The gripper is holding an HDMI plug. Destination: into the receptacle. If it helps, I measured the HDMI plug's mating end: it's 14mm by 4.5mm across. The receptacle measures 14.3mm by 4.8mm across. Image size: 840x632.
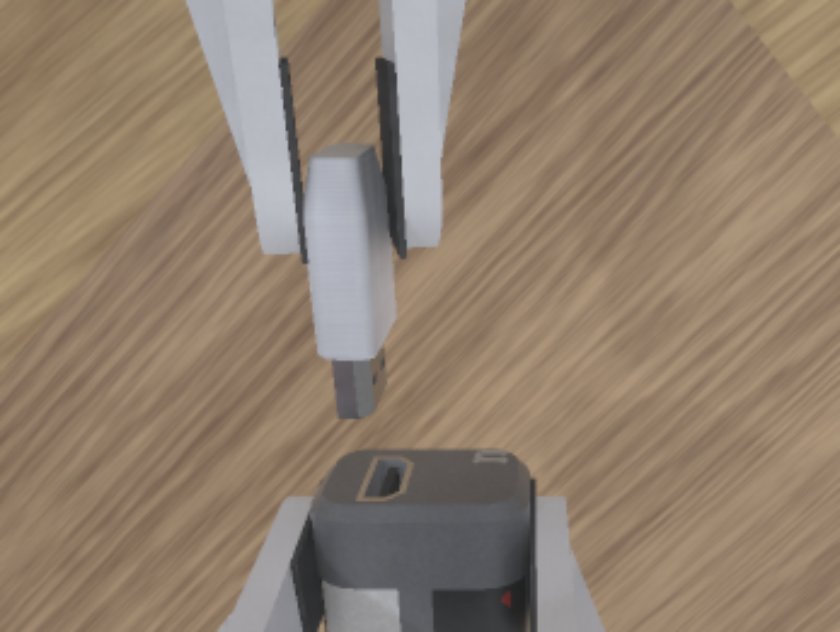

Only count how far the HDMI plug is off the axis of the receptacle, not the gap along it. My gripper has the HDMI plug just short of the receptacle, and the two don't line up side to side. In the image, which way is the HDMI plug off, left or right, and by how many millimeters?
Left, 2.3 mm
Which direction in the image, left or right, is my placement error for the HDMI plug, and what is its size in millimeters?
Left, 2.3 mm
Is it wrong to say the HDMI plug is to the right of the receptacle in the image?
Yes
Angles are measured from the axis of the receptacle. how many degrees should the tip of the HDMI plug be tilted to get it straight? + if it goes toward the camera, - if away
+4°
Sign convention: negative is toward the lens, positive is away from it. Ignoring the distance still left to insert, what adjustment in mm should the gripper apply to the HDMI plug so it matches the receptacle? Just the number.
2.7
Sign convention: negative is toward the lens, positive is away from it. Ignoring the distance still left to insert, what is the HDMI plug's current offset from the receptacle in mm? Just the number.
-2.7
